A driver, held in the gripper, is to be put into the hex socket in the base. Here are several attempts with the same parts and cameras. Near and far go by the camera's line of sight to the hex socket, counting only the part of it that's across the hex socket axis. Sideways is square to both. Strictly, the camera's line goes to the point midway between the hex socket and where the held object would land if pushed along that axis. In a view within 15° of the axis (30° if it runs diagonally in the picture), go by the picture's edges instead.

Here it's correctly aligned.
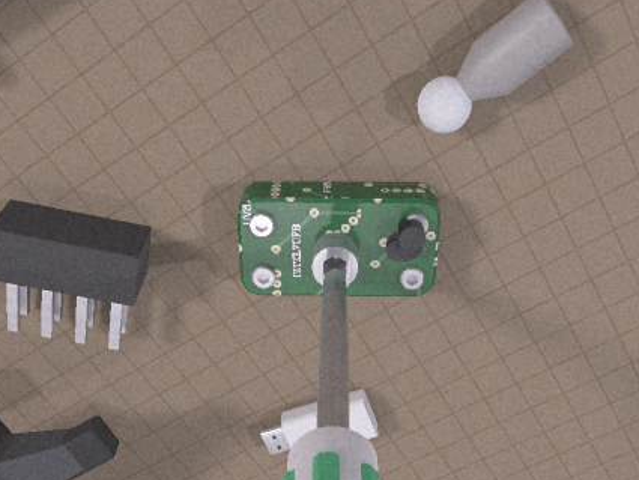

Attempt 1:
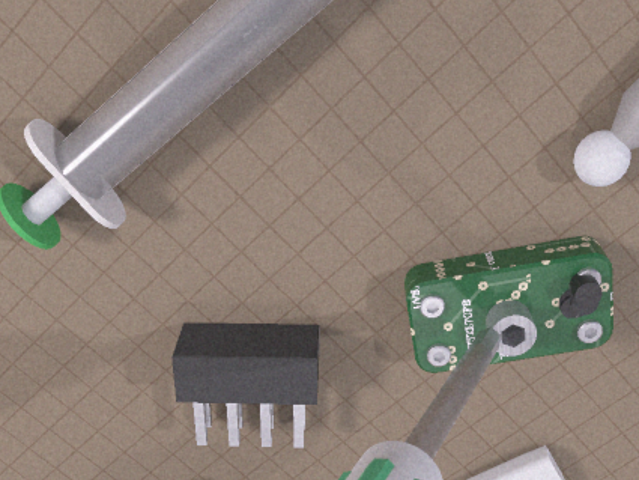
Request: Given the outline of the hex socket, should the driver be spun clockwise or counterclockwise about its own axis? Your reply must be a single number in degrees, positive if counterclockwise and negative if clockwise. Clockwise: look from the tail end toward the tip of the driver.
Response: 11

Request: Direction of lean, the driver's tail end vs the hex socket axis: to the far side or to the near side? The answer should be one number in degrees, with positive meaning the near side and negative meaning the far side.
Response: 13

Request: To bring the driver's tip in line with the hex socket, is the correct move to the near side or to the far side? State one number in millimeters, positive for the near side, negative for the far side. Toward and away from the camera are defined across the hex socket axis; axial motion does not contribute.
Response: -3.3
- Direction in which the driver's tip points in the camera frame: [0.40, -0.44, 0.81]
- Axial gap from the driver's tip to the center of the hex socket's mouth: 3.8 mm

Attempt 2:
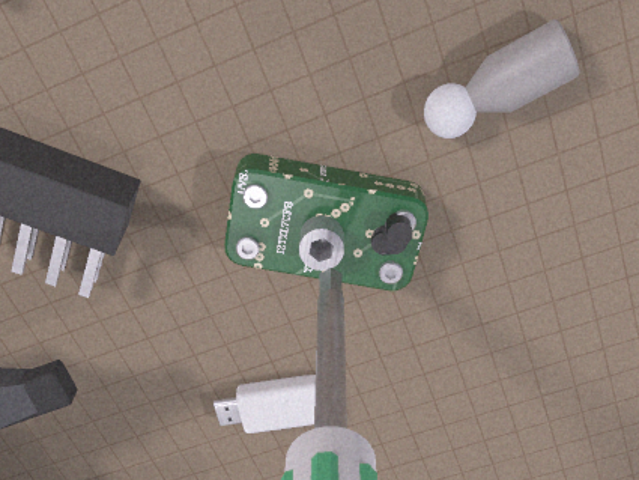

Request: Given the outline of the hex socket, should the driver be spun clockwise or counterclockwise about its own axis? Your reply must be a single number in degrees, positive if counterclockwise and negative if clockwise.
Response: -10

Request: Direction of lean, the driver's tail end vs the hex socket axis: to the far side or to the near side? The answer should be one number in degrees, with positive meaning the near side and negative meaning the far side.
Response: 0

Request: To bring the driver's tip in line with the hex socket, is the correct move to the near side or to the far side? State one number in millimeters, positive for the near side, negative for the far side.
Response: 1.3
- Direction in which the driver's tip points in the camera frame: [0.02, -0.60, 0.80]
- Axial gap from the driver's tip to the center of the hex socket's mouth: 11.1 mm

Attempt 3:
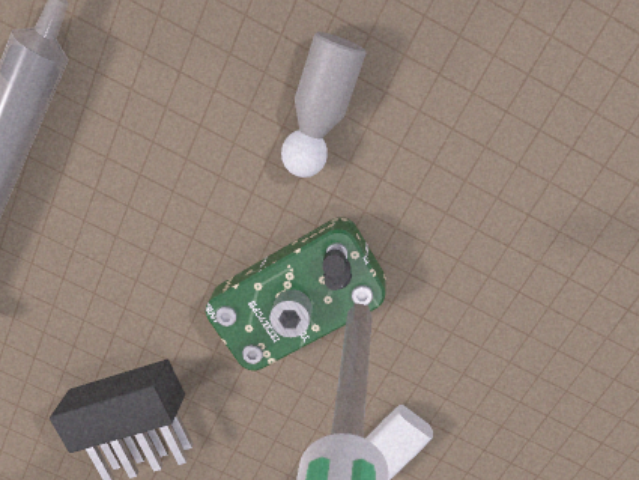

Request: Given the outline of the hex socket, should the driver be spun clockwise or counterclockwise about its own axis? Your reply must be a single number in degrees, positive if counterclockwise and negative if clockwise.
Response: 9

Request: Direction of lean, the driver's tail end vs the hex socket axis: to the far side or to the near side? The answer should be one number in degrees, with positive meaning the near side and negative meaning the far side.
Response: 0

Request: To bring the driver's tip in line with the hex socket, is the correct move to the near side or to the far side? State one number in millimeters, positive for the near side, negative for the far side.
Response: -16.0
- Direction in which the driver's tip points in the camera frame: [0.10, -0.51, 0.86]
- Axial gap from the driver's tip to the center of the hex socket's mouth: 25.1 mm

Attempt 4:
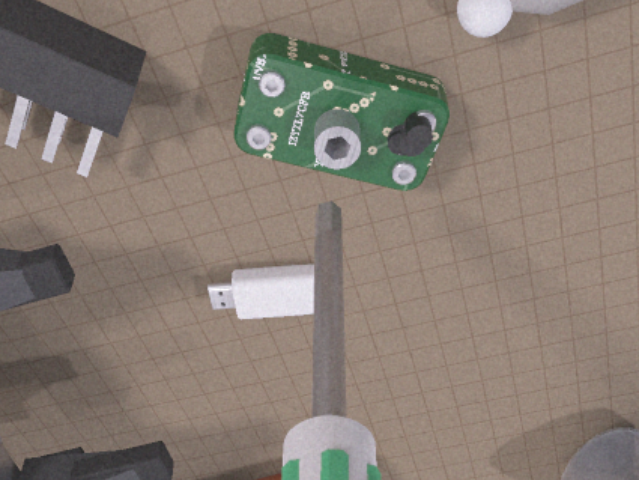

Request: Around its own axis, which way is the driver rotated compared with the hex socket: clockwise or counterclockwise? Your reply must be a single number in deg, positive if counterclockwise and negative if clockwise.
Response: 2

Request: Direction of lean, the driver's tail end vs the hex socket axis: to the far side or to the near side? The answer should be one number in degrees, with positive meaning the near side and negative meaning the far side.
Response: 0

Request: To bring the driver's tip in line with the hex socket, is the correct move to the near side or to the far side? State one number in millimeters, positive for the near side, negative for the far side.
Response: 2.1
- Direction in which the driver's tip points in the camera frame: [0.02, -0.74, 0.67]
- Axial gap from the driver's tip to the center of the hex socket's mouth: 20.1 mm
